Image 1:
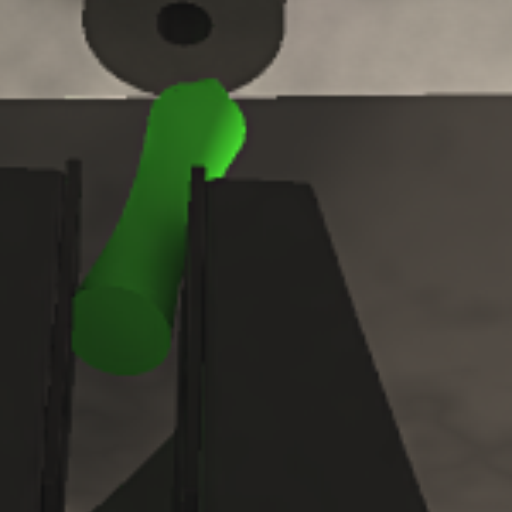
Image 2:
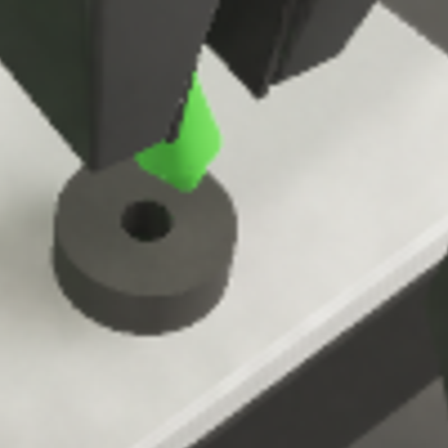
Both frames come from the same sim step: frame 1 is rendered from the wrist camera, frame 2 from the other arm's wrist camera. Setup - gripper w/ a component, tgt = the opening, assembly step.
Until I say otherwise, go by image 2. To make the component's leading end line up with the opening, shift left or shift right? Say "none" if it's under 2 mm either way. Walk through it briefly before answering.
Tip at [186, 183], opening at [145, 220]
Gap along the axis ≈ 5.1 mm
Pushed straight in, it lands at [181, 219]
Its miss has a component of 34.8 px right
Scale that way ≈ 12.26 px/mm
Offset = 34.8 / 12.26 = 2.8 mm
Final answer: Left
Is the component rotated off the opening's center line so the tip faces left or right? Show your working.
Tip at [186, 183]
10 mm back along its center line: [167, 104]
If it were straight, that would be at [198, 108]
The difference has a component of 30.8 px left
At about 13.19 px/mm, that's 30.8 / 13.19 = 2.3 mm
Its tail end leans asin(2.3 / 10) = 13° that way, so its tip points right
Final answer: Right
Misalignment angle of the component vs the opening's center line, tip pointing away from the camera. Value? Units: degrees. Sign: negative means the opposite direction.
-1
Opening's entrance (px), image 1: [183, 24]
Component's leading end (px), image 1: [211, 88]
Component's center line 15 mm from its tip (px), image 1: [167, 201]
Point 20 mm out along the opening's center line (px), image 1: [164, 215]
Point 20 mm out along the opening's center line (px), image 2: [165, 70]
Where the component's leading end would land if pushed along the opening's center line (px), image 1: [215, 42]
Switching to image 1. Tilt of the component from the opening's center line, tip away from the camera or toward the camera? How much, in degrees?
10 degrees away
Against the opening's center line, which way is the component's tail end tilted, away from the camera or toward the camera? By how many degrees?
10 degrees toward
